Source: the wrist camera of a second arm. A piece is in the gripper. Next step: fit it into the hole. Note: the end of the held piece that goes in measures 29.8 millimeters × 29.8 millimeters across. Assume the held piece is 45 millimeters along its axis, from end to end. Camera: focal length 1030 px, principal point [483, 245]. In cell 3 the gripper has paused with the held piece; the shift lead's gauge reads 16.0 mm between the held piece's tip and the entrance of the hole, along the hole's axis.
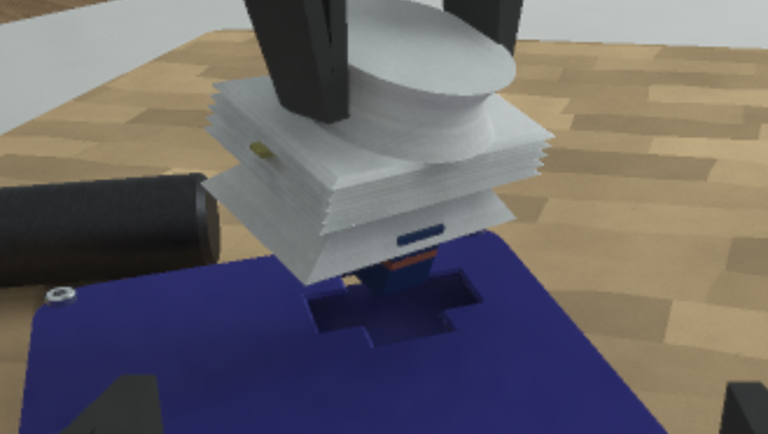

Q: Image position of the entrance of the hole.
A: [392, 298]
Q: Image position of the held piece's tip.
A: [354, 248]
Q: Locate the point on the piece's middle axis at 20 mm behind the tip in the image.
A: [379, 163]
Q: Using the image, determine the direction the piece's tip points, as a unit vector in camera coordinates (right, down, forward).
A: [-0.30, 0.79, 0.53]
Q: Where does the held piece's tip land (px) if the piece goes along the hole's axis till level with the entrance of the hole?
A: [360, 319]
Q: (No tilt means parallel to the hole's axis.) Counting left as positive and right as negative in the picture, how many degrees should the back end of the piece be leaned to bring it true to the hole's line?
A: 18°
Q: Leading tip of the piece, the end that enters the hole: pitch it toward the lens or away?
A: Toward the lens
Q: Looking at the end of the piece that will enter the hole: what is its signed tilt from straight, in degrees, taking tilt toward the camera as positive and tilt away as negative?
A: -11°
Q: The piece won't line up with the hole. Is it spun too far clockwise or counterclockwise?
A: It's spun 28° too far counterclockwise.
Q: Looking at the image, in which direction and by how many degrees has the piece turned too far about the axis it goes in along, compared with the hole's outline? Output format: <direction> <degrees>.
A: counterclockwise 28
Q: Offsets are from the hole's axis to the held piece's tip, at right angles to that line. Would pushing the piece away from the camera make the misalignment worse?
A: No
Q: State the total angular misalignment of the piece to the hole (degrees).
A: 21
